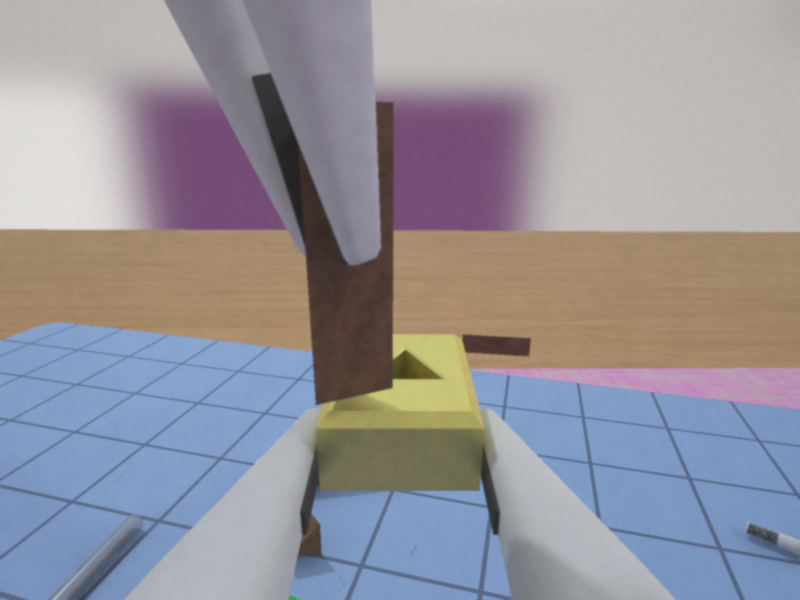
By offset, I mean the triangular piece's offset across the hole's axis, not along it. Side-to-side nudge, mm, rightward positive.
13 mm

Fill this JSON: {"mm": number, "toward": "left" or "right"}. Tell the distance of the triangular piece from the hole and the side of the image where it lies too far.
{"mm": 13, "toward": "left"}

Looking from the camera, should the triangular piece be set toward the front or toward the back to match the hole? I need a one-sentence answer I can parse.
It should be set toward the back.

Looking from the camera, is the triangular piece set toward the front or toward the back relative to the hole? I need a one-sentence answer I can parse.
It is set toward the front.

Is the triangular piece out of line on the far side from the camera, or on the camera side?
On the camera side, 13 mm.

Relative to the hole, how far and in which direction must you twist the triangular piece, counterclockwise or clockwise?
Twist it 23° clockwise.

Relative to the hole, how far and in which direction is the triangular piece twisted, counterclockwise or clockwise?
It's twisted 23° counterclockwise.
